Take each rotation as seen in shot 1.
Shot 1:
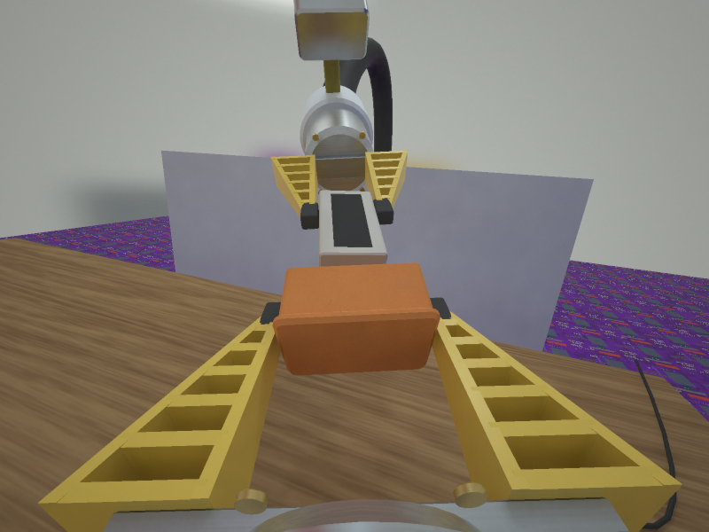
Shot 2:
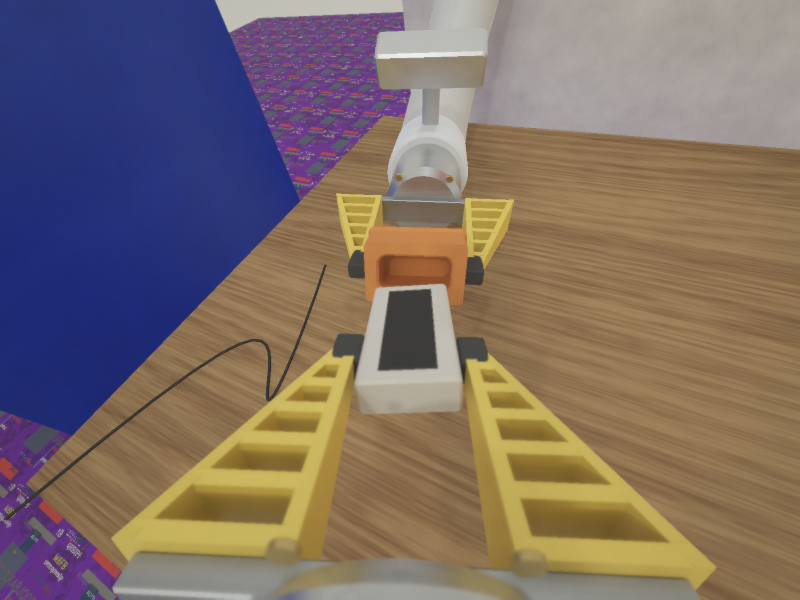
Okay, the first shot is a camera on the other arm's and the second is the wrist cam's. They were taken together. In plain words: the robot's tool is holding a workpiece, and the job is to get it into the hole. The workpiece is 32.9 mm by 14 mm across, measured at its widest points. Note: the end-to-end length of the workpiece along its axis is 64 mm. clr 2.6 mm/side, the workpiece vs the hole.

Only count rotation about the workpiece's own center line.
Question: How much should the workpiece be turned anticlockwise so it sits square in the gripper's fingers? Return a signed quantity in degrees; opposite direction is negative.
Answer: 5
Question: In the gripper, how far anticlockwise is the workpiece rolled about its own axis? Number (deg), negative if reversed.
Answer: -5
